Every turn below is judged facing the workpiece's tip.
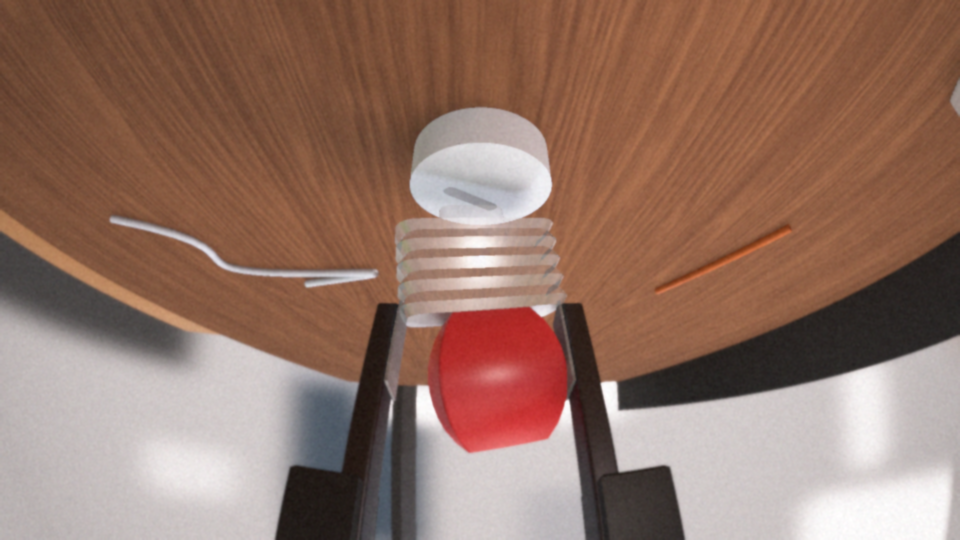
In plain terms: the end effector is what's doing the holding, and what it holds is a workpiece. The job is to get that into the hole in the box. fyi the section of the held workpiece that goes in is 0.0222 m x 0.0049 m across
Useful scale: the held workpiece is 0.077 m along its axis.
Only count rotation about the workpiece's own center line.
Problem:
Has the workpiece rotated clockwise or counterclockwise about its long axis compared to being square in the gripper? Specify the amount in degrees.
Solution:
Counterclockwise, 13°
